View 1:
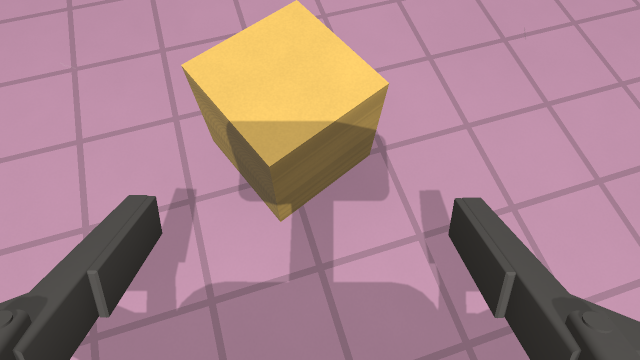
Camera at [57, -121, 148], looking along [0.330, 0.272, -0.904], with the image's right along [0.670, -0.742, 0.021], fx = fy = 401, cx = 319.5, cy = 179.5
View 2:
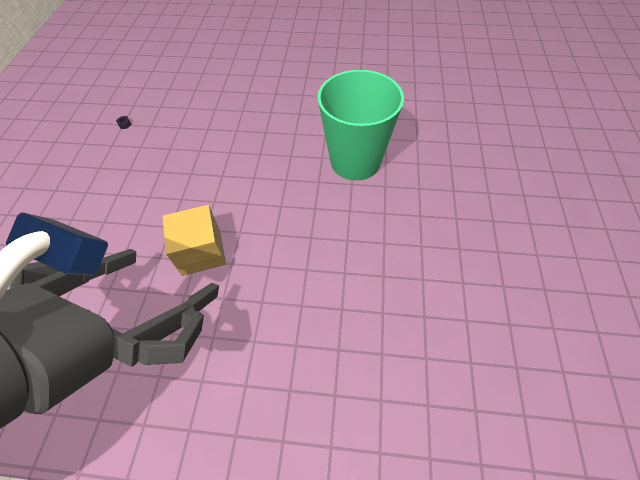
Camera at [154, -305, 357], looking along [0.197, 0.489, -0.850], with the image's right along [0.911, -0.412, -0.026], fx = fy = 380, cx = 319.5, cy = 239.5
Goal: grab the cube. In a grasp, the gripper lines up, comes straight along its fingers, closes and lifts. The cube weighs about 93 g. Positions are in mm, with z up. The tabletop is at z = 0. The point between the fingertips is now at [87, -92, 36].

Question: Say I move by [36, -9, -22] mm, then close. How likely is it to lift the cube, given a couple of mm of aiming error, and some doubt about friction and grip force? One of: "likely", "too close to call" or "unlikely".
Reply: unlikely

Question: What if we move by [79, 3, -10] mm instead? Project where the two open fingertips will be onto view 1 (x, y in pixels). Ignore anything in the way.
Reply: [329, 77] and [550, 80]

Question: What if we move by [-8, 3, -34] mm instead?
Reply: [169, 256] and [402, 257]
